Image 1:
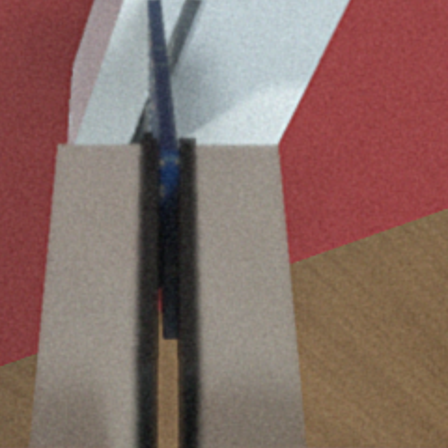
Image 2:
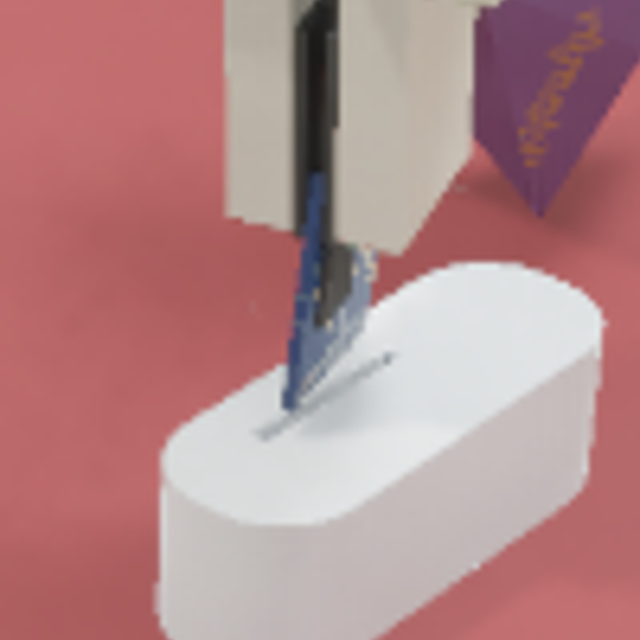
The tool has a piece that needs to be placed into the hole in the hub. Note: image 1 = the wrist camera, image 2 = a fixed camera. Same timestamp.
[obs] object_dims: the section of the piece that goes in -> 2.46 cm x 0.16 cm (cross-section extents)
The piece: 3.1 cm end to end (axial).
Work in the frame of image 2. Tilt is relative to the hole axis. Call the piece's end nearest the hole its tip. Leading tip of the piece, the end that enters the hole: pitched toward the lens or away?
Toward the lens
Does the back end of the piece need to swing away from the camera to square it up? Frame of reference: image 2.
No
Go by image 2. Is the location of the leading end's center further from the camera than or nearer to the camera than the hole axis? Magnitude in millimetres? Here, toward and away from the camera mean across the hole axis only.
1 mm further
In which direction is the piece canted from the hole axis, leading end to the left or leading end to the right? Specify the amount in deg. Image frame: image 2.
4° left
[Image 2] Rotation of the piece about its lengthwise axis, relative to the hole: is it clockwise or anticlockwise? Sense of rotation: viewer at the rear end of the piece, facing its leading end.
Anticlockwise
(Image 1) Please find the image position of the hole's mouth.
(162, 81)
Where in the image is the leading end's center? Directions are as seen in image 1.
(155, 88)
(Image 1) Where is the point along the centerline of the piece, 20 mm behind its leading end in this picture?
(164, 187)
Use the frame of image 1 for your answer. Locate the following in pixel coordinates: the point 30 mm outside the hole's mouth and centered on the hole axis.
(167, 258)
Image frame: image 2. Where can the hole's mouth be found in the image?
(327, 392)
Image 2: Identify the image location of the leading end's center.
(323, 370)
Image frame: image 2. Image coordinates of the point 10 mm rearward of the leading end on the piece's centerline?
(334, 295)
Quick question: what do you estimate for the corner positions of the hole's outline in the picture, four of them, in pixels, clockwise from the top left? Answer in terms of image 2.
(254, 432), (385, 348), (397, 354), (266, 438)
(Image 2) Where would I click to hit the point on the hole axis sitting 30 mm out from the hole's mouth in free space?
(340, 175)
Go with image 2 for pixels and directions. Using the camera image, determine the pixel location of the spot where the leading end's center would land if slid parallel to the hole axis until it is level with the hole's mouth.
(322, 387)
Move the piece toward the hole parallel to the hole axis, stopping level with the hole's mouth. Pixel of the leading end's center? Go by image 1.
(155, 76)
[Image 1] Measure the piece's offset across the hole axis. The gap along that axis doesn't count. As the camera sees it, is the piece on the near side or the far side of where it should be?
the near side
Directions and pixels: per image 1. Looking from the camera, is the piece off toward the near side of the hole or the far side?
Near side
